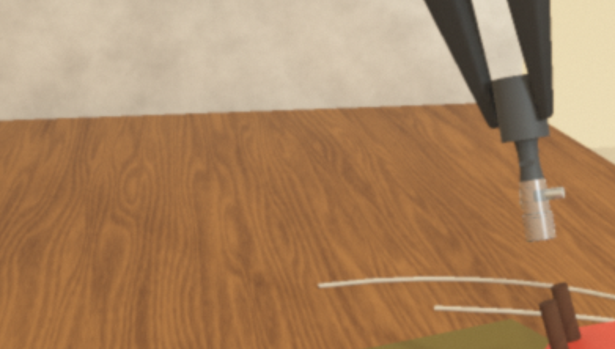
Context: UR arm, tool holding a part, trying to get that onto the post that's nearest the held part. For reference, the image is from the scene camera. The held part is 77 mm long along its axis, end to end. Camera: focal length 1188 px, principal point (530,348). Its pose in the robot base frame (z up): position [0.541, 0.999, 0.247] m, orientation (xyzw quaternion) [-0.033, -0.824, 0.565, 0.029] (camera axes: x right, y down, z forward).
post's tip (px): (558,285)
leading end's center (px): (541,239)
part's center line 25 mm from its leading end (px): (533,187)
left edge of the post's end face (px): (550,287)
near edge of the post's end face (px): (559,287)
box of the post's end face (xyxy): [550, 282, 567, 288]
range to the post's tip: 57.2 cm
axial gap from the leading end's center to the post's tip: 23.6 mm
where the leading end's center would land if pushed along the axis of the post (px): (553,285)
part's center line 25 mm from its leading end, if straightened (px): (527,189)
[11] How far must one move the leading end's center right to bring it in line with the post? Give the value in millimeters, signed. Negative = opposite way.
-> 2.5
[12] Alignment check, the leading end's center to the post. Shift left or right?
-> right
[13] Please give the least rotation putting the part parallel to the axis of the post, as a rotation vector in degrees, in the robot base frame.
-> [-7, 6, 2]
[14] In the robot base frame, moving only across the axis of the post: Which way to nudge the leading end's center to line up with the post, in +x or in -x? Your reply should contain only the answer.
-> -x
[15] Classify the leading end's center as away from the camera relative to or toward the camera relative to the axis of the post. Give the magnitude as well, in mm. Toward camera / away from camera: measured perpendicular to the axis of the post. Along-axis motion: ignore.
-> Can't tell exactly from this view: probably between 5.0 mm toward and 8.0 mm away. A closer look or another angle would help.
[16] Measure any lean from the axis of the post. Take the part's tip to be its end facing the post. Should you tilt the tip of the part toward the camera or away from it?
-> away
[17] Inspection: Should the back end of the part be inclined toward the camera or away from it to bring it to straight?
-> The back end should be inclined 7° toward the camera.
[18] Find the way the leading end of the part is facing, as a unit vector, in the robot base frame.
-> [-0.15, 0.21, -0.97]
